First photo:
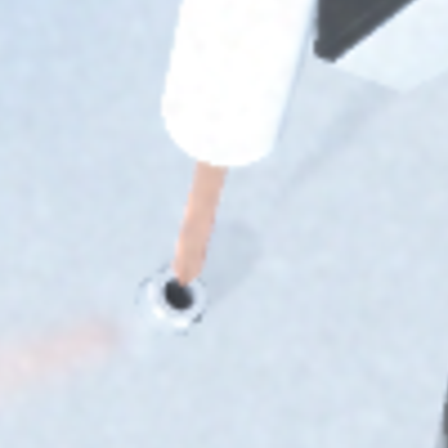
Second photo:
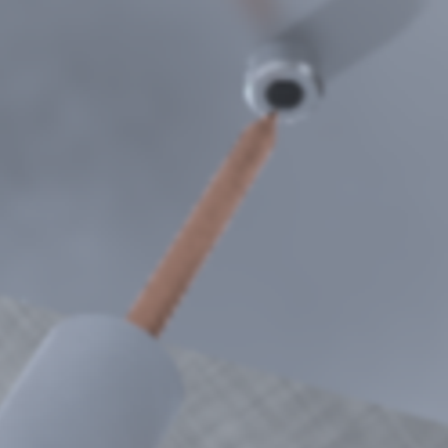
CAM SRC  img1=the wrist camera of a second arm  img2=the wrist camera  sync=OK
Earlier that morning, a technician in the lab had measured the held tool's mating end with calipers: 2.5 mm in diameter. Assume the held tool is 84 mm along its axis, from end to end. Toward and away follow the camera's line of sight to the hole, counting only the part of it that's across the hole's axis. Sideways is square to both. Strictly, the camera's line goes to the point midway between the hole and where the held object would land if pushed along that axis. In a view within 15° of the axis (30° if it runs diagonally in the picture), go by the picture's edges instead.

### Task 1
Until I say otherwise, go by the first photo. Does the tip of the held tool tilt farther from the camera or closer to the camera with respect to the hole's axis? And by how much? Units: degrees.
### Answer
farther, 11°
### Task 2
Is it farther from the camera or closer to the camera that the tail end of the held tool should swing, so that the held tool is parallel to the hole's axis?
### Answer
farther
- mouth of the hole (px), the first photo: [179, 294]
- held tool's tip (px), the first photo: [182, 285]
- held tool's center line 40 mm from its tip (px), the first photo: [239, 55]
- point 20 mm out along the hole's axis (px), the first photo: [282, 210]
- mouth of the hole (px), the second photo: [284, 94]
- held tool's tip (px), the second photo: [275, 111]
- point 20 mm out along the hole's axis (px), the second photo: [283, 277]
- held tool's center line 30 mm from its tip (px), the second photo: [123, 358]
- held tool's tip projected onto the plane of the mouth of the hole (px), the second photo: [275, 94]
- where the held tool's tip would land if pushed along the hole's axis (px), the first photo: [172, 294]
